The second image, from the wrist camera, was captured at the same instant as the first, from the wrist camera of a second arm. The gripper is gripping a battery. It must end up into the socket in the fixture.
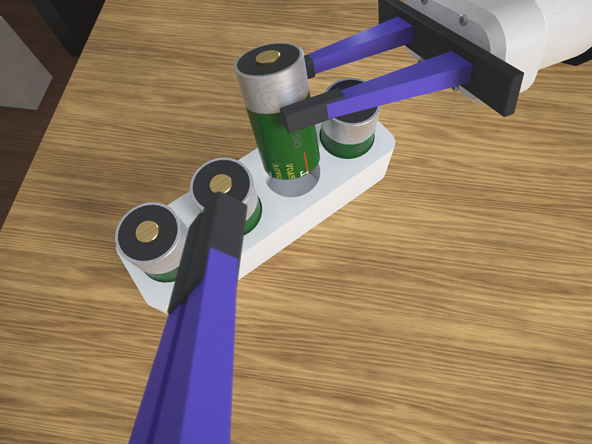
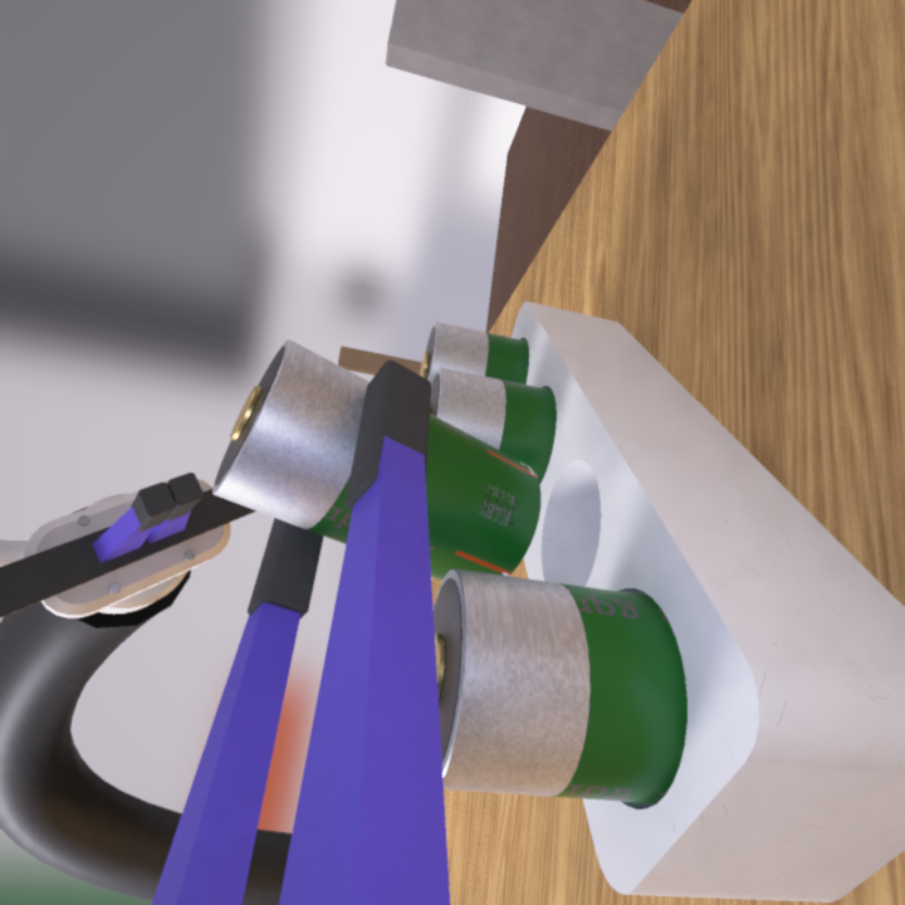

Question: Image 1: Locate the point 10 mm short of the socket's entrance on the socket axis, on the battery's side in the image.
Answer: (291, 163)
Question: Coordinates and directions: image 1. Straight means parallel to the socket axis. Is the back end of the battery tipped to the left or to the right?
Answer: left
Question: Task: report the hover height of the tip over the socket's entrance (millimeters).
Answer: 17.4 mm
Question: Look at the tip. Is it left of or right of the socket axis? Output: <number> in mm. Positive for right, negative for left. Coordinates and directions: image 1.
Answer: +0.5
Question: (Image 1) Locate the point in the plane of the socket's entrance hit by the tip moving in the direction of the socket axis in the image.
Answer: (292, 175)
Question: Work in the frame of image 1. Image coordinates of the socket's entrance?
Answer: (291, 171)
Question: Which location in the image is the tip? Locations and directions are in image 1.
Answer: (291, 160)
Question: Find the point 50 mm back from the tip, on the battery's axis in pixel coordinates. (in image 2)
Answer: (301, 438)
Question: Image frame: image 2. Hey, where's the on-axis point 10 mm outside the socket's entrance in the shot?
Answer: (528, 525)
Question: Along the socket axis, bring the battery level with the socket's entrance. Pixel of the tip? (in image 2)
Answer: (563, 536)
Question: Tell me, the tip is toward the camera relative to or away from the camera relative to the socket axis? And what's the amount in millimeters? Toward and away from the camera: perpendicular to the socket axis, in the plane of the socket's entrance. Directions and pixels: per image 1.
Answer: Toward, 2.6 mm
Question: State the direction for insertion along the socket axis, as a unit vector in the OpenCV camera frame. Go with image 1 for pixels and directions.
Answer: [0.04, 0.38, 0.92]
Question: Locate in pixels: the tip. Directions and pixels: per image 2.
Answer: (495, 525)
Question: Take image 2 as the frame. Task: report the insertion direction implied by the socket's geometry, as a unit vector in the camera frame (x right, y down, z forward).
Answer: [0.97, 0.17, 0.17]
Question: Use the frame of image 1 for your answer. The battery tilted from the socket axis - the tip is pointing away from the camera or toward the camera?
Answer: Toward
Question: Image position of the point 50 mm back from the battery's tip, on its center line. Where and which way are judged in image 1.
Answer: (273, 80)
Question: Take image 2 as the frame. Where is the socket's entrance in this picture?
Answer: (567, 531)
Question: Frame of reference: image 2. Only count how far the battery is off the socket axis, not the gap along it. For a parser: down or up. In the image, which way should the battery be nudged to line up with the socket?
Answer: up
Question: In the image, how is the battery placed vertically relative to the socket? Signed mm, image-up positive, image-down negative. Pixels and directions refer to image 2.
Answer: -1.4 mm
